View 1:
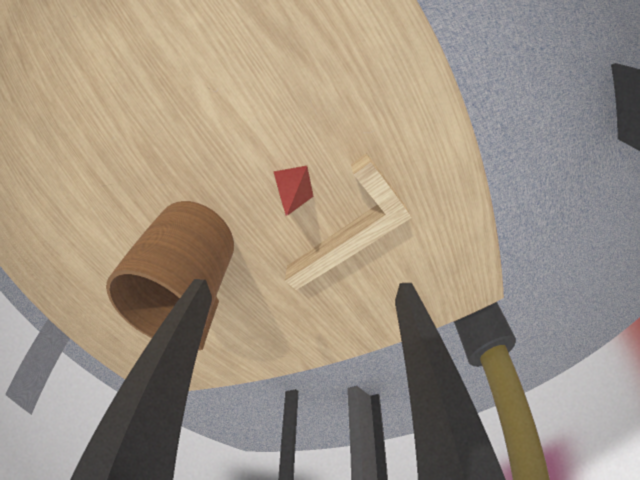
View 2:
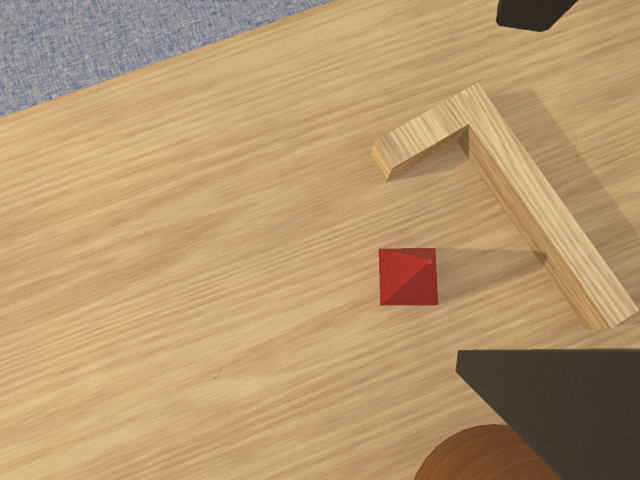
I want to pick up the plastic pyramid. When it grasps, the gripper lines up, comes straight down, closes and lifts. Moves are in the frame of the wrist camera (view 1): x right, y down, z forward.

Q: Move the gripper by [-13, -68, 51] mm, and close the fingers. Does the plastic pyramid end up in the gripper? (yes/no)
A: no

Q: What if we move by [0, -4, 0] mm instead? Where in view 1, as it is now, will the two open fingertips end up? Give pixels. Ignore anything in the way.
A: [208, 280] and [397, 284]

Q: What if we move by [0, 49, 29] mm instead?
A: [231, 354] and [380, 358]
